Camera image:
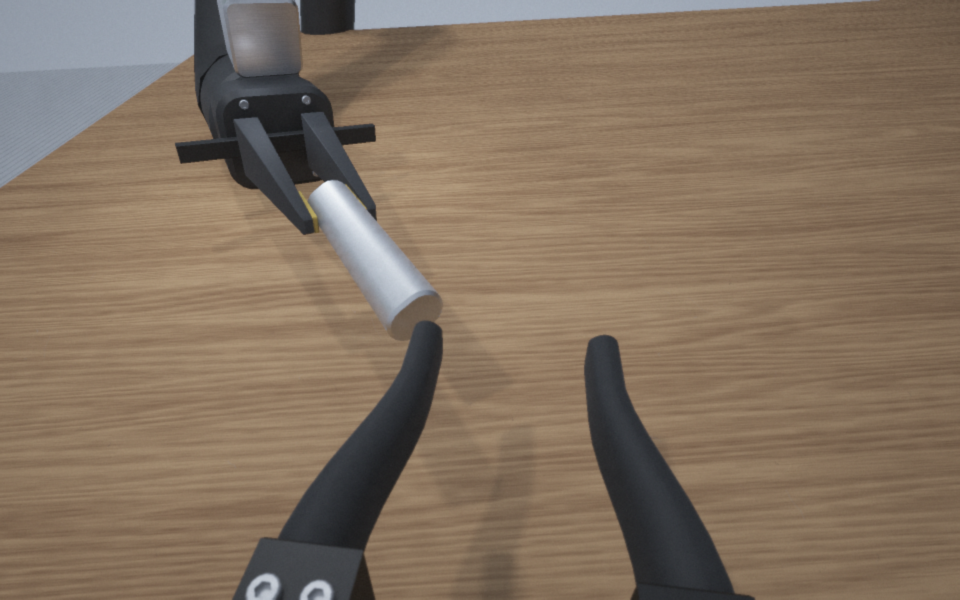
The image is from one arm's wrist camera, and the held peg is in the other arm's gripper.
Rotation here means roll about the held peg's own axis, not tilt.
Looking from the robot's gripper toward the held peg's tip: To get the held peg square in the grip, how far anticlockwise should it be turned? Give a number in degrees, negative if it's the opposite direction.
32
